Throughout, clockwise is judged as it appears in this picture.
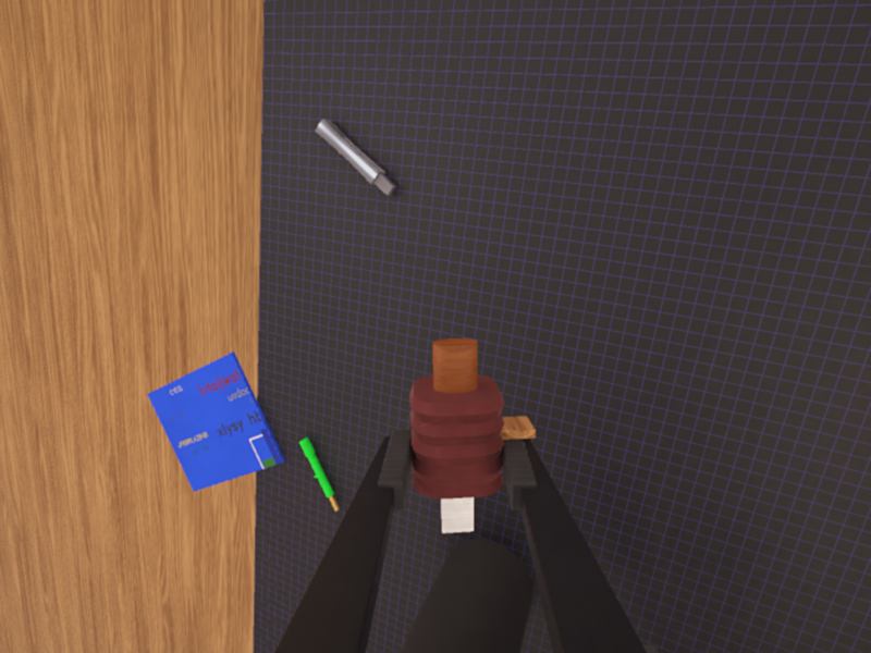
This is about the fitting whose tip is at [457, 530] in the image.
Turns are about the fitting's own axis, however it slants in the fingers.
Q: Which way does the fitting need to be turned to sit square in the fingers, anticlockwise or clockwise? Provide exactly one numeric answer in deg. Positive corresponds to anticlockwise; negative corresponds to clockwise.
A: -6.4
